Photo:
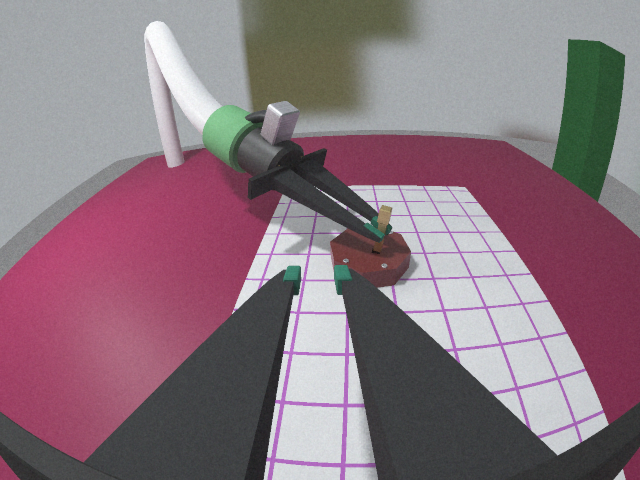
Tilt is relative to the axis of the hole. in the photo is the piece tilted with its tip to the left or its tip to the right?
left
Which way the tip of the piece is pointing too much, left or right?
It points too much to the left.
